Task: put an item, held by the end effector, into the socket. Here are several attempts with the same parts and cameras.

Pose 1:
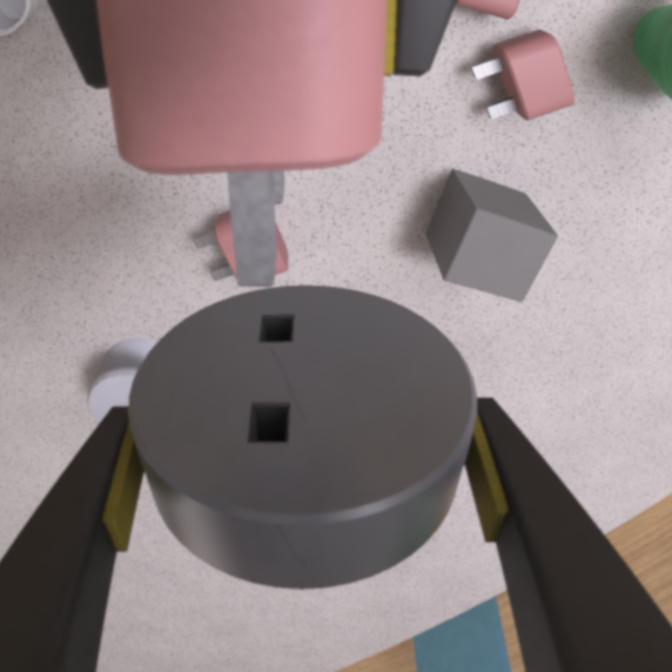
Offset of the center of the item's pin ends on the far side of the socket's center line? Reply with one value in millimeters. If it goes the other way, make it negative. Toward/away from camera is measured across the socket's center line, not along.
0.0
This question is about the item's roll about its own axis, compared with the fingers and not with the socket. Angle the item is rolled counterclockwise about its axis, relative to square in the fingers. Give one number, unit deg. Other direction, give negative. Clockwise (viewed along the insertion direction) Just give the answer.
0.0
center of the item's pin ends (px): [264, 230]
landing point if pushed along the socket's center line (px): [273, 370]

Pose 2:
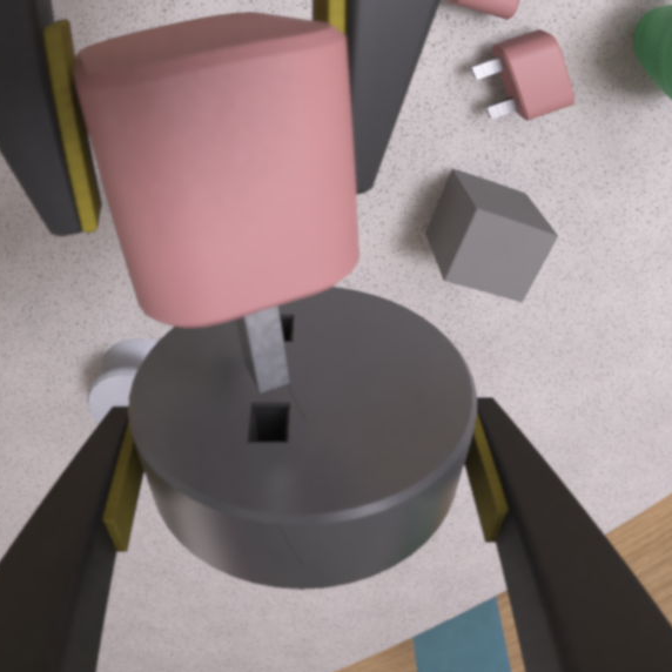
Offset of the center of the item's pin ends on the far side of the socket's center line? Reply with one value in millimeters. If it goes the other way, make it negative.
+0.5
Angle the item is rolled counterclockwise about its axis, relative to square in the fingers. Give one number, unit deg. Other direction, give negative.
+9.2
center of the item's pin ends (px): [242, 332]
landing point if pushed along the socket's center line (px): [246, 370]

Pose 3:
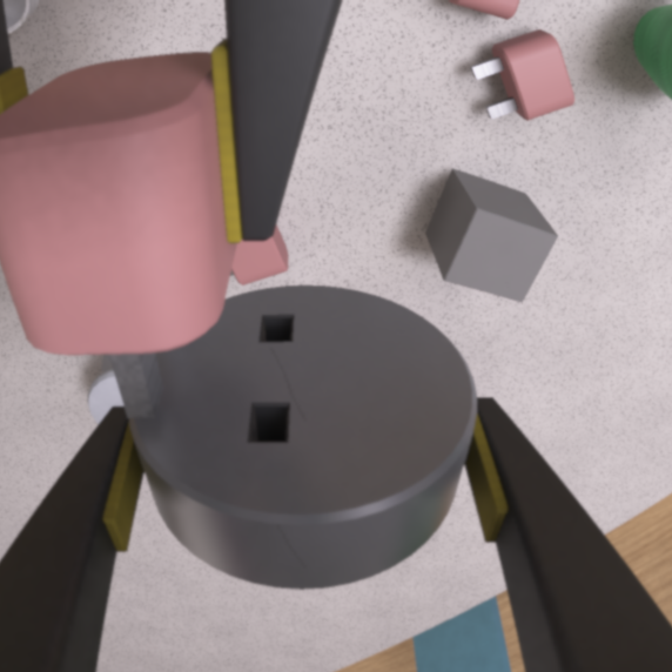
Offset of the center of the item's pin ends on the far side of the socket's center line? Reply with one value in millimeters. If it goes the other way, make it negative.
+5.7
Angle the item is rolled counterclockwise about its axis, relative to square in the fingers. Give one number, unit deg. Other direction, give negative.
0.0
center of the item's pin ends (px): [160, 355]
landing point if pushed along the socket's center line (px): [162, 364]
